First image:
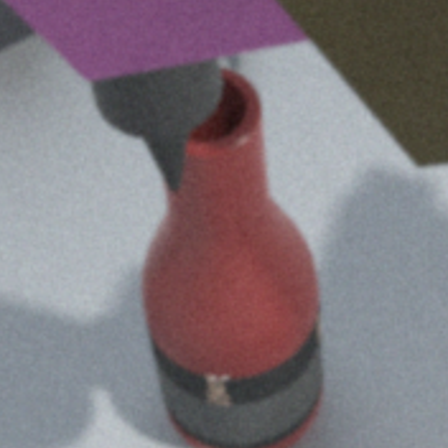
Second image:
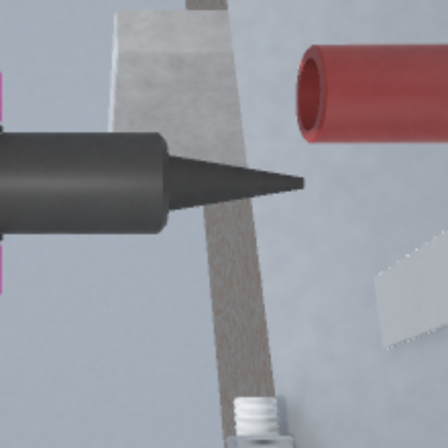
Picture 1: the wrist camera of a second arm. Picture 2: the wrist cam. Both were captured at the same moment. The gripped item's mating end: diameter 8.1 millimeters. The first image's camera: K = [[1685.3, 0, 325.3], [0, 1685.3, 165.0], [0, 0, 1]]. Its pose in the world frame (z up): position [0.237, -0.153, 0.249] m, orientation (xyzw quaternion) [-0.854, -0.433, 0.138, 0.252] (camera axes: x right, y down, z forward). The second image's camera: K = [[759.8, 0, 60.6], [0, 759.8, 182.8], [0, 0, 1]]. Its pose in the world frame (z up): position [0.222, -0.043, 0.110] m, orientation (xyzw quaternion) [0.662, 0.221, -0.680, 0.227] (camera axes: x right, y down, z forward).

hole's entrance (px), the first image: (206, 108)
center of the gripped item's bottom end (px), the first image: (174, 186)
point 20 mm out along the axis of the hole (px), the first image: (192, 6)
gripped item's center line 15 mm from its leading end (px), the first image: (162, 113)
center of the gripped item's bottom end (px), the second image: (303, 183)
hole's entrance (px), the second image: (308, 94)
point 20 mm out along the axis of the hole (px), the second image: (165, 94)
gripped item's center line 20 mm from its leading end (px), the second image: (159, 183)
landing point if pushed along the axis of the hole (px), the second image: (309, 183)
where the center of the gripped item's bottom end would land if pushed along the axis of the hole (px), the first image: (175, 190)

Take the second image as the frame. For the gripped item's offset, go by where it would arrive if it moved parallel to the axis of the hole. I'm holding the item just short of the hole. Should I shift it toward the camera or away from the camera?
I should shift it away from the camera.

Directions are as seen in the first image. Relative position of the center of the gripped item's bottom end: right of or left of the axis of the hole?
left
